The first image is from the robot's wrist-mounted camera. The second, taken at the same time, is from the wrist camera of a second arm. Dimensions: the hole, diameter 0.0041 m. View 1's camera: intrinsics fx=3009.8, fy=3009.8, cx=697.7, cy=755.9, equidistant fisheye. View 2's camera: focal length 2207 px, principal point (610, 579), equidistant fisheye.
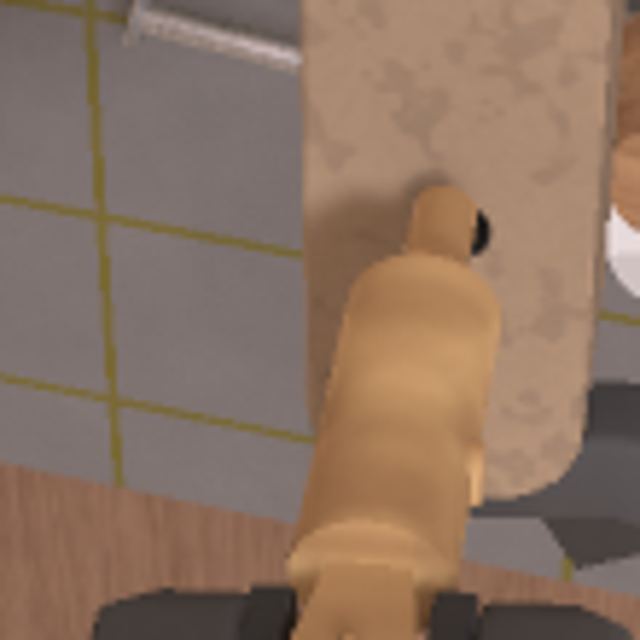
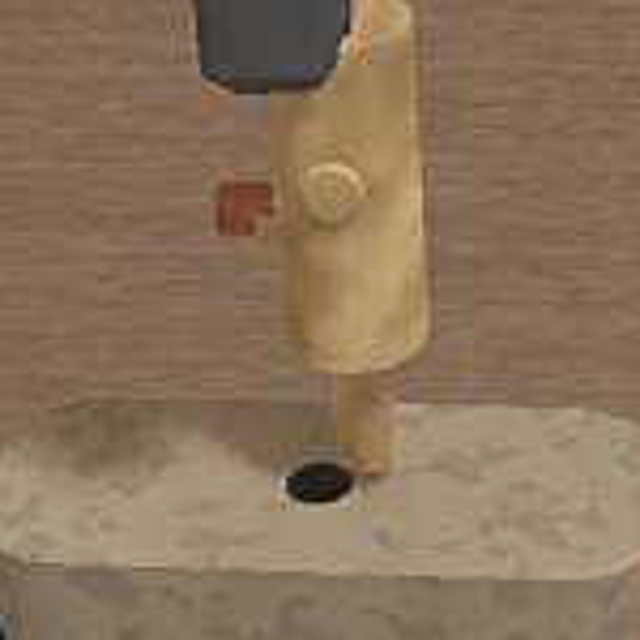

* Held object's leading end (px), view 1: (446, 209)
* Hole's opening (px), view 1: (454, 230)
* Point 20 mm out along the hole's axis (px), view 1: (407, 468)
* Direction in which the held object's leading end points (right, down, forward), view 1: [0.07, -0.75, 0.65]
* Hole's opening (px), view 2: (319, 483)
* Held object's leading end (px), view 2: (368, 455)
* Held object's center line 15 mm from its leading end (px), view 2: (351, 246)
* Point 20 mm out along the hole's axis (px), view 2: (291, 204)
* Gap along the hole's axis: 2.1 mm
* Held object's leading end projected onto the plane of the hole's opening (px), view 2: (371, 482)
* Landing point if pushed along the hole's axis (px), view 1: (450, 186)
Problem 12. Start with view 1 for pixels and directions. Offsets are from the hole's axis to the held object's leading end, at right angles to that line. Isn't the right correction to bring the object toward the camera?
No
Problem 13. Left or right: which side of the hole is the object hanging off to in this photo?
left
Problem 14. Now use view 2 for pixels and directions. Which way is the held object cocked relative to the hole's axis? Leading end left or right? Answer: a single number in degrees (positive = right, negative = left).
0
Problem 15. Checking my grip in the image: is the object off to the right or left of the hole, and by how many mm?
Right, 3.2 mm
